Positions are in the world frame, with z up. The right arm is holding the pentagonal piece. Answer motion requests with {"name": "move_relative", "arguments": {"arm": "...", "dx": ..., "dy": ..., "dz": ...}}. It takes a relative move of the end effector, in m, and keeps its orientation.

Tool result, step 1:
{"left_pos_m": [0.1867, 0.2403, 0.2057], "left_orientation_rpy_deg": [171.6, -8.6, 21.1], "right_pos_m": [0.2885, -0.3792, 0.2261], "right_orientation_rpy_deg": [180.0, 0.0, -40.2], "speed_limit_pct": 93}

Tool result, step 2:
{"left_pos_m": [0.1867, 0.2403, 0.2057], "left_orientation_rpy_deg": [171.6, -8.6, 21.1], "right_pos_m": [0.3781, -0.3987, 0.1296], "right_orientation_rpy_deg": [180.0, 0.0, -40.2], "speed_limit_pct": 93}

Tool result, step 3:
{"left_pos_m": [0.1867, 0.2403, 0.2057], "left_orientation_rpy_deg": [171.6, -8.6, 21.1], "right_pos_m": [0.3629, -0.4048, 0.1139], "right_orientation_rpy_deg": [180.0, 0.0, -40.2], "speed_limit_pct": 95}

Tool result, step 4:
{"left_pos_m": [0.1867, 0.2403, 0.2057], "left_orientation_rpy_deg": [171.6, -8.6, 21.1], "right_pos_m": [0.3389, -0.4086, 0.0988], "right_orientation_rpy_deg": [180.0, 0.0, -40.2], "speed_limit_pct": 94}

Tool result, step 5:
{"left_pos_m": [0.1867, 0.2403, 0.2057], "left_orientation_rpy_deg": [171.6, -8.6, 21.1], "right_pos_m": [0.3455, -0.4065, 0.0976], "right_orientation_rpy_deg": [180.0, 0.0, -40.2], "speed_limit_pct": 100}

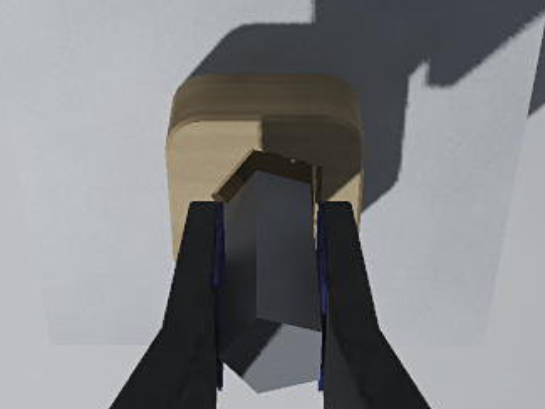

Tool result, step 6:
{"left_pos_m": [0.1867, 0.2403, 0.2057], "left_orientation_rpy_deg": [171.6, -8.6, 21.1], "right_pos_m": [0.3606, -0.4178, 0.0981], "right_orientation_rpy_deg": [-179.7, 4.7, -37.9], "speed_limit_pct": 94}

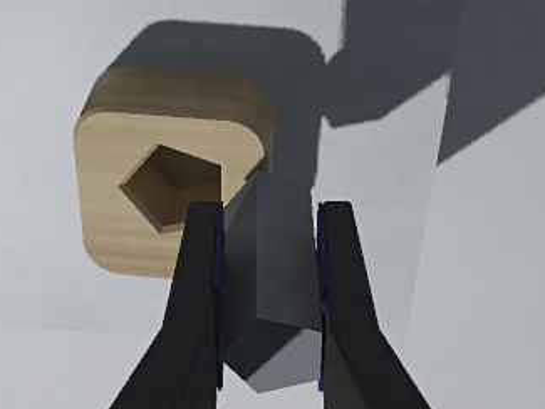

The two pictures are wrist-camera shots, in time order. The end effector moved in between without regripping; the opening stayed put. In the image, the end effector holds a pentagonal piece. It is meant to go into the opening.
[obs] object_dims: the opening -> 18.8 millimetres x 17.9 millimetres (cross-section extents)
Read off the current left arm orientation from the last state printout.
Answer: [171.6, -8.6, 21.1]
